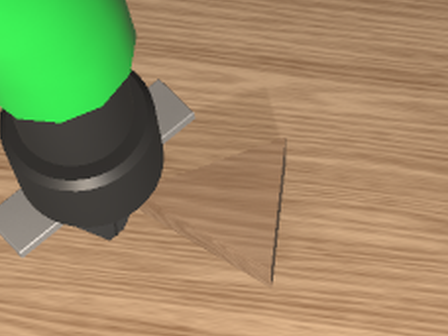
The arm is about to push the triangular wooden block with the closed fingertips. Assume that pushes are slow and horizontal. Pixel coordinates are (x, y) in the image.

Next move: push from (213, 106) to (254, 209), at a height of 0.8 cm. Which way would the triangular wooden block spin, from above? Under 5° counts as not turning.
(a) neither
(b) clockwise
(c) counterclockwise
b

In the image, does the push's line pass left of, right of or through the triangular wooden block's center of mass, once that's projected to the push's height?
Right of it

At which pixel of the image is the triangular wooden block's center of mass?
(231, 208)
